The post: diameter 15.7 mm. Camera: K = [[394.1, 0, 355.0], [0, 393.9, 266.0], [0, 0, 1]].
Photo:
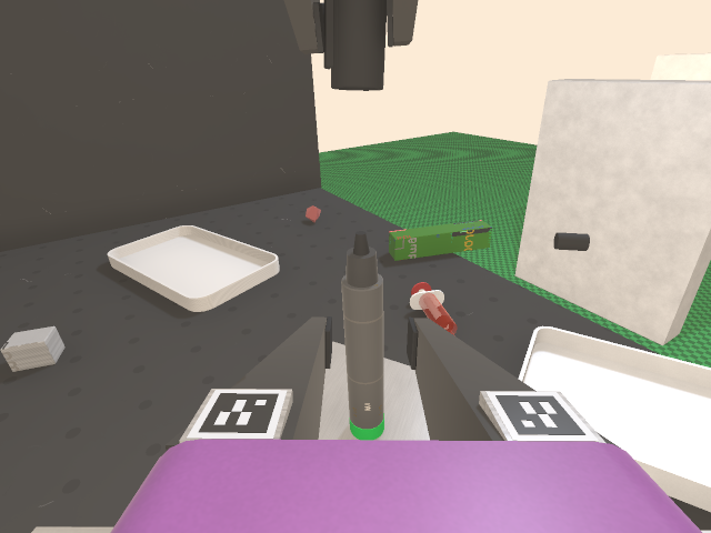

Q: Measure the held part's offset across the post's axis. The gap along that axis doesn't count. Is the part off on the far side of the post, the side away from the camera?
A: No

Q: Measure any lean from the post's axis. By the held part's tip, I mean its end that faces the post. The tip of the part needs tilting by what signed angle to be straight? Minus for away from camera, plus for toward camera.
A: -7°

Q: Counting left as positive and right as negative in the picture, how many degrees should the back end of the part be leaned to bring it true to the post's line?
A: 3°

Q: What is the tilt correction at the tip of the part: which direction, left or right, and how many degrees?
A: Right, 3°

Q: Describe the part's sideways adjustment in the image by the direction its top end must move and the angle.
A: Left, 3°
